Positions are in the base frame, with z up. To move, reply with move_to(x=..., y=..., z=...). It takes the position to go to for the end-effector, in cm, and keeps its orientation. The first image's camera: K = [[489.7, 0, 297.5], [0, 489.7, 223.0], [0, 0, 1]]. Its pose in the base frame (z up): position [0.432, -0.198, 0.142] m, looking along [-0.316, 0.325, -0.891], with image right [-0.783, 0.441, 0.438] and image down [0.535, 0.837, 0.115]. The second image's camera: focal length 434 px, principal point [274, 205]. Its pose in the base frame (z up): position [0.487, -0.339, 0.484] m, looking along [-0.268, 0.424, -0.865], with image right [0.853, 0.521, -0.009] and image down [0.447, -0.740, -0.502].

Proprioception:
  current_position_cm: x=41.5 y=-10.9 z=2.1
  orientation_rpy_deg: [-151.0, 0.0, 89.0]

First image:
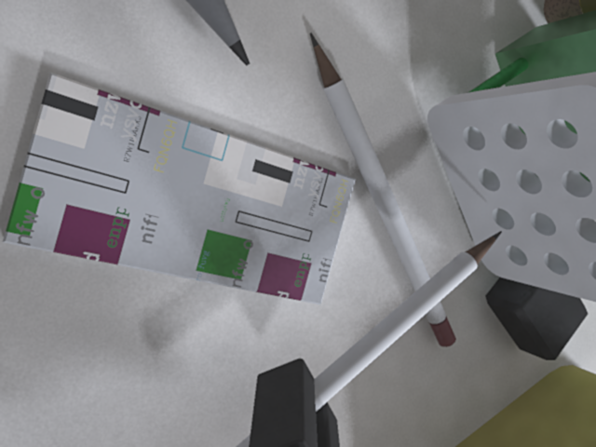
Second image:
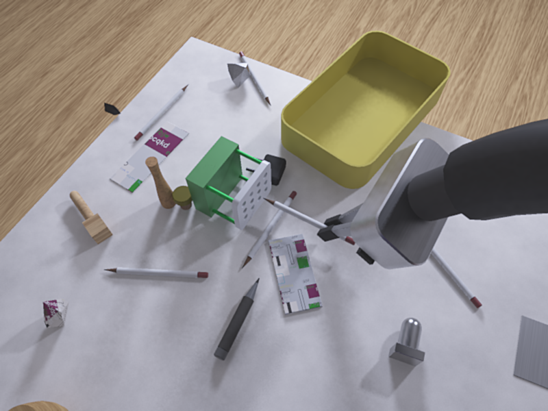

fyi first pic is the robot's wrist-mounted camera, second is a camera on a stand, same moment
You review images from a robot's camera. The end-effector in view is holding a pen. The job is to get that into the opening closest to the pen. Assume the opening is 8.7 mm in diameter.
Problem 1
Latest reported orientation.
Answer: [-151.0, 0.0, 89.0]
